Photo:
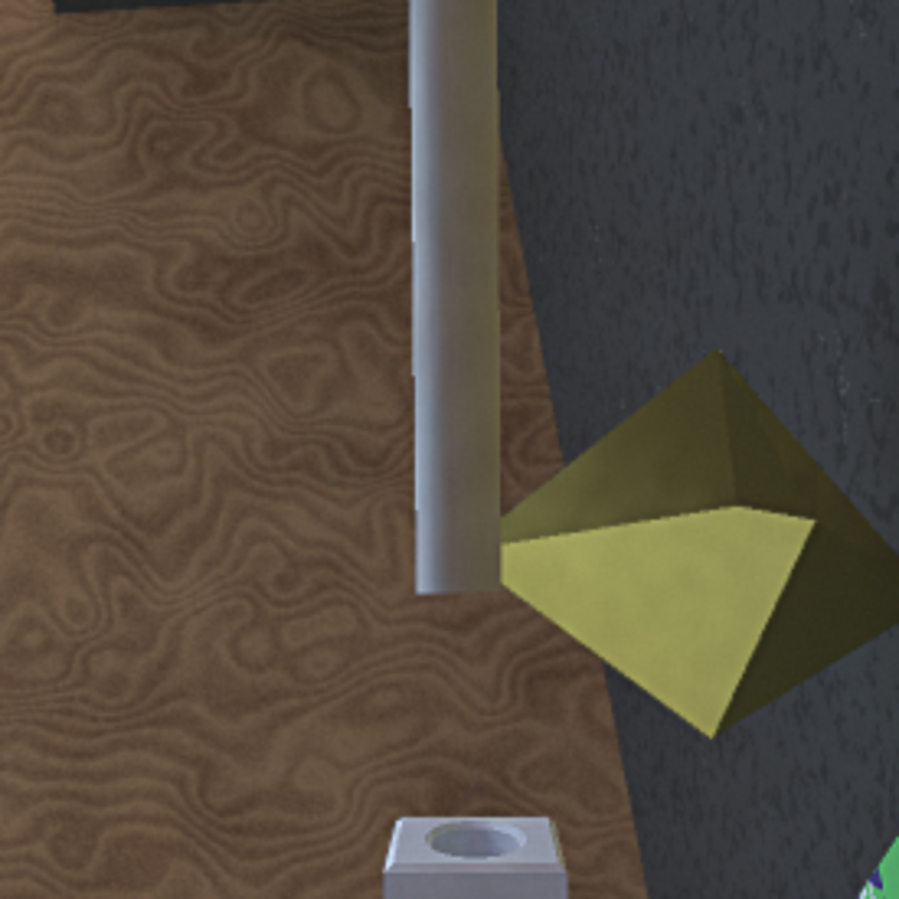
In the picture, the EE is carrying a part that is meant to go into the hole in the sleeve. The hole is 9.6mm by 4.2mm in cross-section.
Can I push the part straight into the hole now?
Not yet. Twist the part 13 degrees anticlockwise, as seen from its back end. Move the part 0.07 cm to the right and 0.21 cm toward the viewer. Then slide it straight in.
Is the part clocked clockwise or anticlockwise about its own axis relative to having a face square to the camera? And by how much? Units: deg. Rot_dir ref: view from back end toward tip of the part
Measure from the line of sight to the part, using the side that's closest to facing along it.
14 degrees clockwise
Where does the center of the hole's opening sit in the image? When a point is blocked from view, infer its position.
(475, 838)
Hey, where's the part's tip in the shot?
(460, 591)
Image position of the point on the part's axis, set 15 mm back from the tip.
(456, 275)
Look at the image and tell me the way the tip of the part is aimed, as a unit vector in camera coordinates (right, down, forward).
[0.01, 0.99, 0.11]
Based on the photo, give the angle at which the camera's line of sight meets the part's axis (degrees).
89
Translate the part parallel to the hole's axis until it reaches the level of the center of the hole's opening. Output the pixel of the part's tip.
(460, 830)
